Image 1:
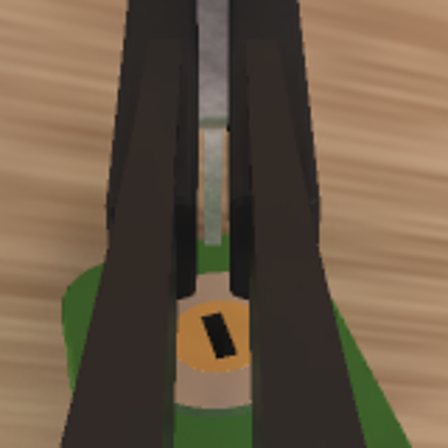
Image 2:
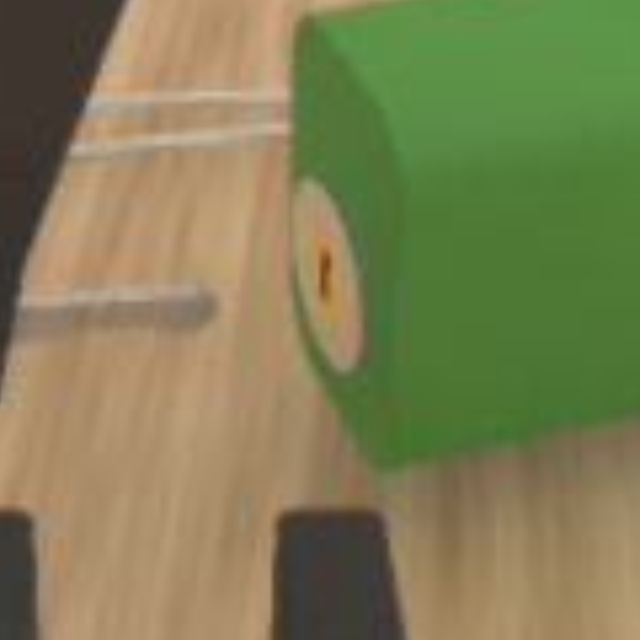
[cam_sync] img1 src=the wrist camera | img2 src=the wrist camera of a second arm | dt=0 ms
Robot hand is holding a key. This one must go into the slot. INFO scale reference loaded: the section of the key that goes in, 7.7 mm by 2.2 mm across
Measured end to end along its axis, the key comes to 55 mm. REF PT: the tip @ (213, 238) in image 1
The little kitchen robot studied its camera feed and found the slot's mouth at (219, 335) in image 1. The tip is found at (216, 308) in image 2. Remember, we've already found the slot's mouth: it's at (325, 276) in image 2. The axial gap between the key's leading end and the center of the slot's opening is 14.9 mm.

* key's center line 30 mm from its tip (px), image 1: (213, 63)
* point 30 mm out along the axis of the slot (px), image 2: (104, 323)
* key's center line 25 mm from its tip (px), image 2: (29, 319)
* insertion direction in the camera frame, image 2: [0.96, -0.21, 0.19]
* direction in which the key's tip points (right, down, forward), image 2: [0.96, -0.07, 0.28]
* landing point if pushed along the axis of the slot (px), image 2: (323, 285)
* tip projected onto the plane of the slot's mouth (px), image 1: (219, 325)
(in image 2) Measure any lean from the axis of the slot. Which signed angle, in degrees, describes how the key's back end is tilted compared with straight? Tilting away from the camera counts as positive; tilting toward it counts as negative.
-5°
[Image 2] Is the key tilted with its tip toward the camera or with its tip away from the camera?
It's tilted 5° with its tip away from the camera.
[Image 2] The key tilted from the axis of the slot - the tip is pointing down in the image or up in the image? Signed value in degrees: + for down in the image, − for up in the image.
8
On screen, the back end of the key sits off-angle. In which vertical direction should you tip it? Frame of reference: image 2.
Down
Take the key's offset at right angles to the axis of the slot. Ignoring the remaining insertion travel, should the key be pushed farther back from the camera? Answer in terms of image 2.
No.
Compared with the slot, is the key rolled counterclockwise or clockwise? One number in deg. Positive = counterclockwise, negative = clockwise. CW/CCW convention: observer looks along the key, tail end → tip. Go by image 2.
-16
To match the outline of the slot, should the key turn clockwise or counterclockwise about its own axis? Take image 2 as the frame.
counterclockwise
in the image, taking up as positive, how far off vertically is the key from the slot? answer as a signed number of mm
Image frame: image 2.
-1 mm
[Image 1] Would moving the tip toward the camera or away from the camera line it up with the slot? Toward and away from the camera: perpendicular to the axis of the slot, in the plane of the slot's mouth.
toward
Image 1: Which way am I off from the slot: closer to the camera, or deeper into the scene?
Deeper into the scene.
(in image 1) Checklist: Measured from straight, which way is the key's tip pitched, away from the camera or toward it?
The tip is pitched 9° away from the camera.
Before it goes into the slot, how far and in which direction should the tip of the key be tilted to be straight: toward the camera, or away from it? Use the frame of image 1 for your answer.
9° toward the camera
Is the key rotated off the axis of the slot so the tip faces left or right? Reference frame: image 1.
left
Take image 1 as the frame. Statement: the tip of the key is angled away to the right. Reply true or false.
false
